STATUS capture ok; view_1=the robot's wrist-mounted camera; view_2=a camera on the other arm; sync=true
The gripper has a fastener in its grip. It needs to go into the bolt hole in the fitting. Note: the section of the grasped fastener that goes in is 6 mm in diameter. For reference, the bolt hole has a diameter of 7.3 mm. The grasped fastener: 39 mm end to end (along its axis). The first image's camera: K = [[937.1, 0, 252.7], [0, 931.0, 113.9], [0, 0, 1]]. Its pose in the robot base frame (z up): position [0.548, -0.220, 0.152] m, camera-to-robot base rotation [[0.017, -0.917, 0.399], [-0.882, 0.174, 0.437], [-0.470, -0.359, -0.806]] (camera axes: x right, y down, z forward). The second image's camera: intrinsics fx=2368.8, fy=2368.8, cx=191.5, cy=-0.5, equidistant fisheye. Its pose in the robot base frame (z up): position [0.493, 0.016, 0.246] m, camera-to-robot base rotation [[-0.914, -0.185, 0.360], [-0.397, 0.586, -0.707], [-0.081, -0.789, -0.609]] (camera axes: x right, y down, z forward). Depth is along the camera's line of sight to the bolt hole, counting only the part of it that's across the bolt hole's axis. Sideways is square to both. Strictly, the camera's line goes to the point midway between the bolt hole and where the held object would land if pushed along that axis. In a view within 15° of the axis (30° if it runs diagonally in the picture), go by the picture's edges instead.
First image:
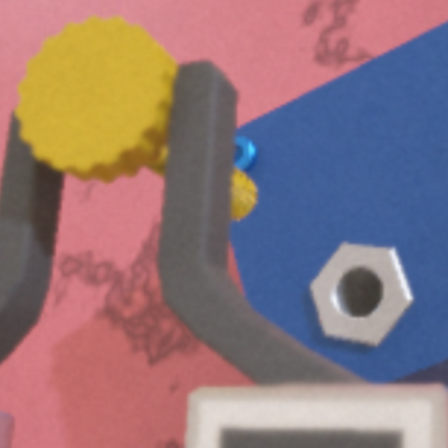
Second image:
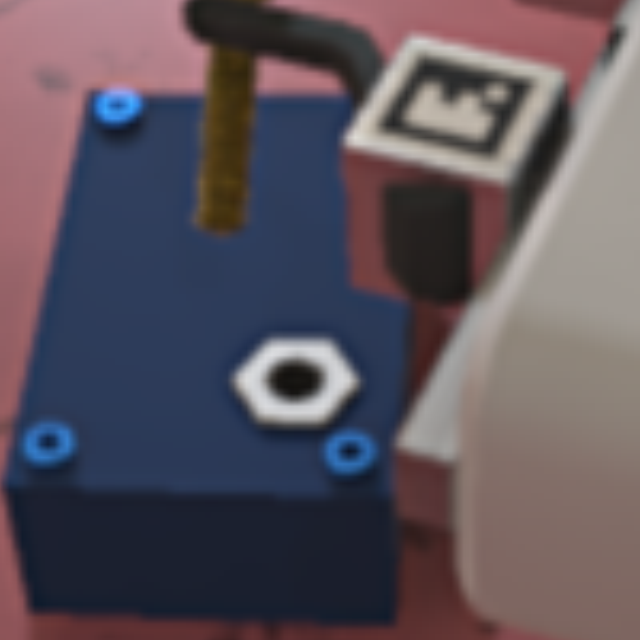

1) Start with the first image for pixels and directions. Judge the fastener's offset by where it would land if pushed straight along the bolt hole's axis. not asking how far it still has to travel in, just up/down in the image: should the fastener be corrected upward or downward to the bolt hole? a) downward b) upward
a

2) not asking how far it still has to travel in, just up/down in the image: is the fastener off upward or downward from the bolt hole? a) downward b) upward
b

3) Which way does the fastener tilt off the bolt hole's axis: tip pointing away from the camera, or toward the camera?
away

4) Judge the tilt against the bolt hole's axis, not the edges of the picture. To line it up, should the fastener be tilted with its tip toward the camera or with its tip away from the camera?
Tilt it 11° with its tip toward the camera.

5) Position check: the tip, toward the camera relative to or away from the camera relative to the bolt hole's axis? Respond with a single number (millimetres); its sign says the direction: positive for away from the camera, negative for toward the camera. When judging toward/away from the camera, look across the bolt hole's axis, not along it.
+7
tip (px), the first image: (235, 197)
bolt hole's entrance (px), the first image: (357, 292)
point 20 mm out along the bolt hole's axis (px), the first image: (297, 259)
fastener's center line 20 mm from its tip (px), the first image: (172, 151)
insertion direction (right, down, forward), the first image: [0.47, 0.36, 0.81]
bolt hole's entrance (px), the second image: (295, 379)
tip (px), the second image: (221, 222)
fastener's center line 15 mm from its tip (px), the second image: (229, 114)
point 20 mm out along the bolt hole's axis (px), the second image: (287, 265)
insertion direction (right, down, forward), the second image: [0.08, 0.79, 0.61]
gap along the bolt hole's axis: 29 mm
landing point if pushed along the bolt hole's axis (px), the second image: (237, 390)
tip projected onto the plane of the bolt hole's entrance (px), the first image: (330, 253)

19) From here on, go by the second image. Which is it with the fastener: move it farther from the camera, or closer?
Move it farther from the camera, 1 mm.

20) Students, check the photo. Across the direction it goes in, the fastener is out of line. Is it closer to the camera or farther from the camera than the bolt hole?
Closer
